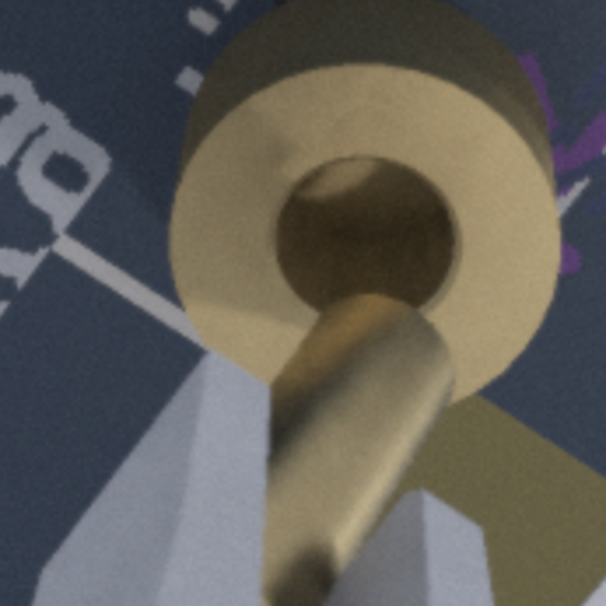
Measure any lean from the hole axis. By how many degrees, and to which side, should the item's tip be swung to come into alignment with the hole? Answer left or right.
19 degrees, left
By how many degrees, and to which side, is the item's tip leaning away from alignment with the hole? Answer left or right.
19 degrees, right
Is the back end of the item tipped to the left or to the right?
left
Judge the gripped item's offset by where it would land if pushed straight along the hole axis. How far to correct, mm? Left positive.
1 mm
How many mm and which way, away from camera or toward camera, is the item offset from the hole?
3 mm away from the camera.
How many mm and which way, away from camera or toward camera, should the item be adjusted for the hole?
3 mm toward the camera.
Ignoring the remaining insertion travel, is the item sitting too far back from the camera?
Yes.
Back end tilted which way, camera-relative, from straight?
Away from the camera.
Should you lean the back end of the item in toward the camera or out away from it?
toward
